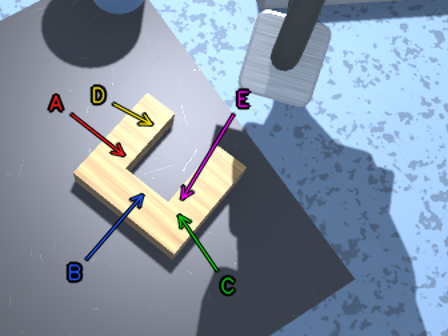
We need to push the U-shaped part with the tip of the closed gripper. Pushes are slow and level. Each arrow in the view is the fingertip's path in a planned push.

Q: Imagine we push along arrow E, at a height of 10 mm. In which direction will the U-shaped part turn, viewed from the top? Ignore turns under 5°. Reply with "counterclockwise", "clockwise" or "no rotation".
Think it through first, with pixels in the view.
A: The push goes from (233, 114) to (182, 198).
In the view, it goes mostly down.
The center of mass is at (154, 179).
The push's line passes right of the center of mass.
Pushing down, right of the center of mass, turns it clockwise.
Answer: clockwise
